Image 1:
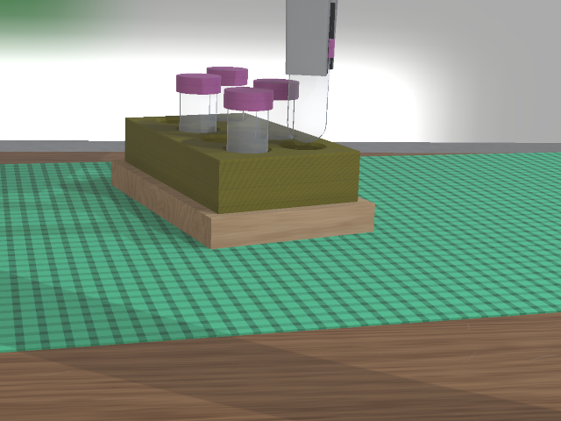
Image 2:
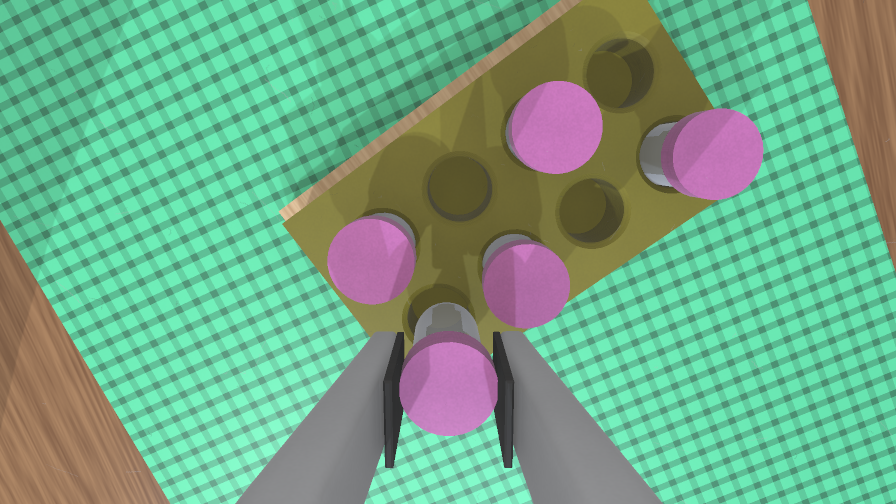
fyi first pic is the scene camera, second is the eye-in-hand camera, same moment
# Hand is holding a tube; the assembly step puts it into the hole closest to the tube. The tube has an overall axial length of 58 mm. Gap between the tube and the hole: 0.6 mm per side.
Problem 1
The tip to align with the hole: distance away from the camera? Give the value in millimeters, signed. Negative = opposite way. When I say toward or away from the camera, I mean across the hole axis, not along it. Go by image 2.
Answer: -2
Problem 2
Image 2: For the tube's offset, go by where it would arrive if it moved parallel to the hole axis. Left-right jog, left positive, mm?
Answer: 3 mm
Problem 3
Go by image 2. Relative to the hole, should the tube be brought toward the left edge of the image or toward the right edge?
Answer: It should be brought toward the left edge.
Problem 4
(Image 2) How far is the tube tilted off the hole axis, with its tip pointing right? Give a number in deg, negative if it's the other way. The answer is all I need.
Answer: -1
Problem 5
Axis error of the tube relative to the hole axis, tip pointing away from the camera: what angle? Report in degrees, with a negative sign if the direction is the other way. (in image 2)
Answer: 0
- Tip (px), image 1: (306, 142)
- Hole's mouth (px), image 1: (302, 145)
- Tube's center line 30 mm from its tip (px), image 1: (308, 88)
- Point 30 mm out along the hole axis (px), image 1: (304, 92)
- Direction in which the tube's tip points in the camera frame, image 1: [-0.04, 0.97, 0.22]
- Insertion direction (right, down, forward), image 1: [-0.03, 0.97, 0.24]
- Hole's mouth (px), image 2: (438, 319)
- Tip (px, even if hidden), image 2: (446, 324)
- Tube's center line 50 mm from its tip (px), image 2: (448, 378)
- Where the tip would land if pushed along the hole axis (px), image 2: (446, 323)
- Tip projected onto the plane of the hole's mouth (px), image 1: (306, 145)
